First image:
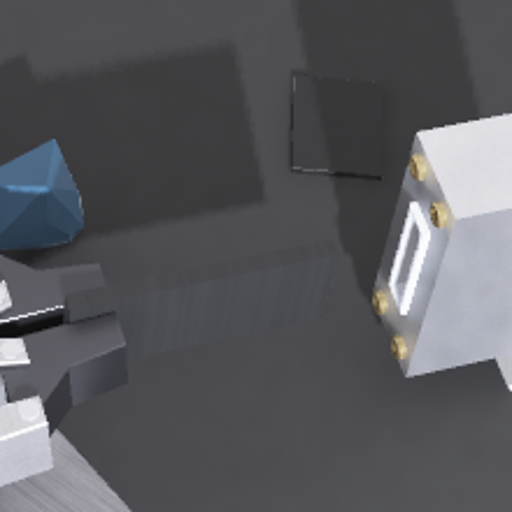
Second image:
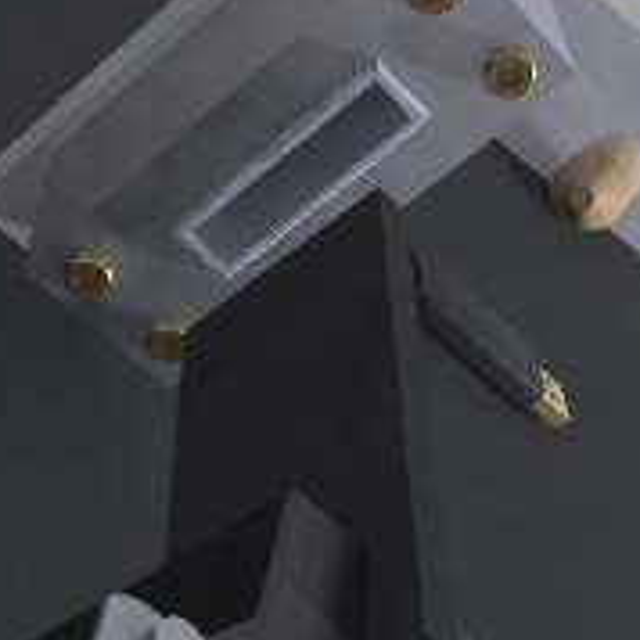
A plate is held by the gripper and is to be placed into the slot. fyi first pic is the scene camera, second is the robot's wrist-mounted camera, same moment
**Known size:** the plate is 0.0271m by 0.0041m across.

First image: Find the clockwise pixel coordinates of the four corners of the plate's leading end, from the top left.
(334,238), (340,254), (322,318), (317,303)

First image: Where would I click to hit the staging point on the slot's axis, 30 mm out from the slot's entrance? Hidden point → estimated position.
(280,286)

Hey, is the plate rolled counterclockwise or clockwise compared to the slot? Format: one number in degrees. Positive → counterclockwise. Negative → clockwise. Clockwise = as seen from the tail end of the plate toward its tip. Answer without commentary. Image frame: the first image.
-2

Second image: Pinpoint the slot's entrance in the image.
(298,178)

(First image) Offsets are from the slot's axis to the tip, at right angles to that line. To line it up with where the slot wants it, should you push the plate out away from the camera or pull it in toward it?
Pull in

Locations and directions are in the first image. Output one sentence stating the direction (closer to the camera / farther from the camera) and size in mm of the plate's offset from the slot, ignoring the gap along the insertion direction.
The plate is 1.0 mm farther from the camera.

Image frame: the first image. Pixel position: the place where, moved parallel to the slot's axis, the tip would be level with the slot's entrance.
(404,263)

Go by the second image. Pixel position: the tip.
(292,271)

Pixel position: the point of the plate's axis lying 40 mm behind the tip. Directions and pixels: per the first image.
(159,314)

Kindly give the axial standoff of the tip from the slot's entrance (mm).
18.4 mm

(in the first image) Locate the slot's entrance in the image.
(404,260)

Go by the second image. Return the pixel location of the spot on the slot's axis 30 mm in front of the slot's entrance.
(301,328)

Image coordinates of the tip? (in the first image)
(328,279)

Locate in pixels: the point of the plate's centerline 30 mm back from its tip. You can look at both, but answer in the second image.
(294,453)

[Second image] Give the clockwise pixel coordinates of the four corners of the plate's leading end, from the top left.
(184,329), (378,184), (404,211), (211,352)

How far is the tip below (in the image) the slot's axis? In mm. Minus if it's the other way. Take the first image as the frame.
0.7

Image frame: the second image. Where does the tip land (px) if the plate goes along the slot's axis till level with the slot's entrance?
(291,184)

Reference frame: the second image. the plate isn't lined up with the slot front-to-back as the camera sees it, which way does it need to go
forward, toward the camera
